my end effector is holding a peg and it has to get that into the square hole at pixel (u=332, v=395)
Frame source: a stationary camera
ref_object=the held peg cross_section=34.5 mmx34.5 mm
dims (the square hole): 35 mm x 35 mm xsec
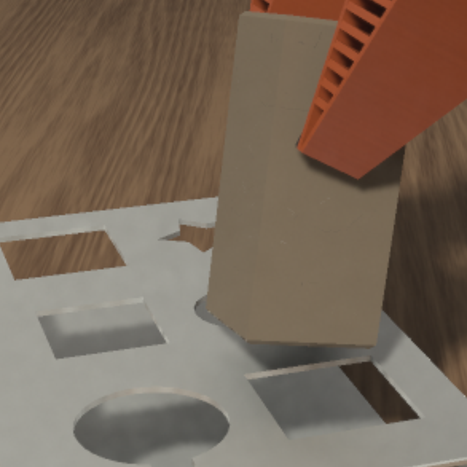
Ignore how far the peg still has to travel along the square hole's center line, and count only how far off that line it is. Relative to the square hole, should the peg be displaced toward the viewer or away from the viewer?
Toward the viewer
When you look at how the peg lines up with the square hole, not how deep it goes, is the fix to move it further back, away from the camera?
No
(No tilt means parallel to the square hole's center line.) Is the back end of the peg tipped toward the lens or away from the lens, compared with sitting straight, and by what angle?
Away from the lens, 13.9°
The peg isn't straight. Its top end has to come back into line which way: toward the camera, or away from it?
toward
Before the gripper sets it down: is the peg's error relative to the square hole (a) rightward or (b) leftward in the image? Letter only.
b
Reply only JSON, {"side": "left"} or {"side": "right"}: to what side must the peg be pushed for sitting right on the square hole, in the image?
{"side": "right"}
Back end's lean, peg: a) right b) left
a
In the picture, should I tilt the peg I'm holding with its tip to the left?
No
